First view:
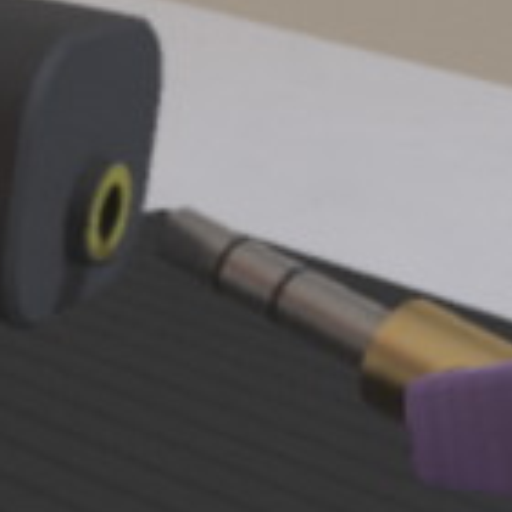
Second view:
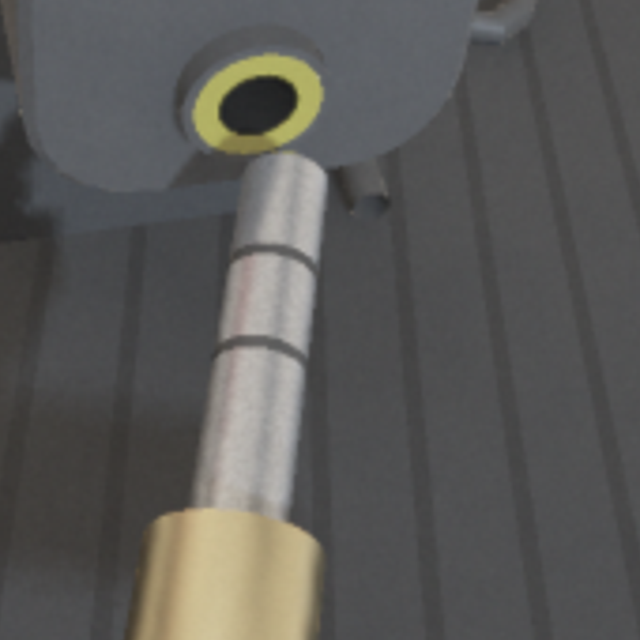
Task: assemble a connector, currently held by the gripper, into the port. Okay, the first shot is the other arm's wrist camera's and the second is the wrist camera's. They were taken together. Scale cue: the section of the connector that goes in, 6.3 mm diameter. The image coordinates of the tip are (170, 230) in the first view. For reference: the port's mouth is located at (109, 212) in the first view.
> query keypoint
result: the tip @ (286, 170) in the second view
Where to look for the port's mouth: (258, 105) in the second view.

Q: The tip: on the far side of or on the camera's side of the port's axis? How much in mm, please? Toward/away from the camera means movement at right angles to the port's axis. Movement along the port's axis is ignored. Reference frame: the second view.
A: far side, 0.7 mm
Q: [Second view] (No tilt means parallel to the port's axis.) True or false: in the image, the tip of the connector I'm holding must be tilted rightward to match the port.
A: False
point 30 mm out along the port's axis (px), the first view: (382, 278)
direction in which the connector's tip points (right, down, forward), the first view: [-0.72, -0.40, 0.57]
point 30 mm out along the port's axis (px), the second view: (373, 421)
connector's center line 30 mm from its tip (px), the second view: (233, 550)
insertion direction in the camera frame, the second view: [-0.27, -0.67, 0.69]
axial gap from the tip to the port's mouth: 6.8 mm
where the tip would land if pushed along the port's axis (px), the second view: (264, 109)
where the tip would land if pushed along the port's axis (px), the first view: (111, 216)
